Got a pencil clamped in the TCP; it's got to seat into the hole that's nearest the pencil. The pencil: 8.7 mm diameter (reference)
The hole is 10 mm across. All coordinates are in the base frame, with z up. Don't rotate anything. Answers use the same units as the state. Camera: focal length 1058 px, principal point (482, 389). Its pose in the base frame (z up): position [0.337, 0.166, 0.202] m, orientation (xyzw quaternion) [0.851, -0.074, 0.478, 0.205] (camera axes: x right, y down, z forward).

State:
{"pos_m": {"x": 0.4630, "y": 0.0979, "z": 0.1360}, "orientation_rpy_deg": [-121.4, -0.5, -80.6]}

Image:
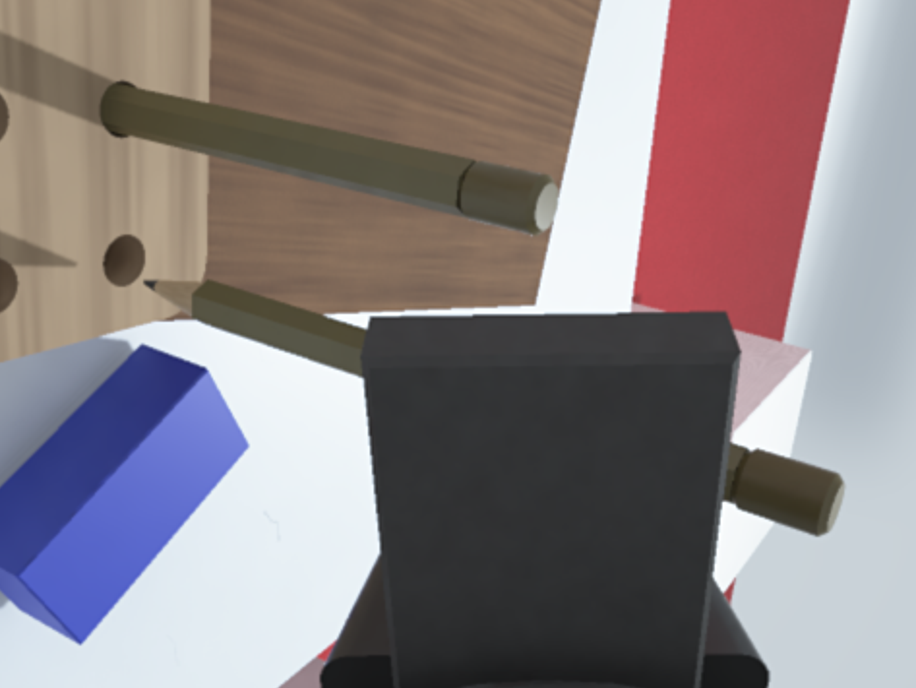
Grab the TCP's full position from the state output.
{"x": 0.4630, "y": 0.0979, "z": 0.1360}
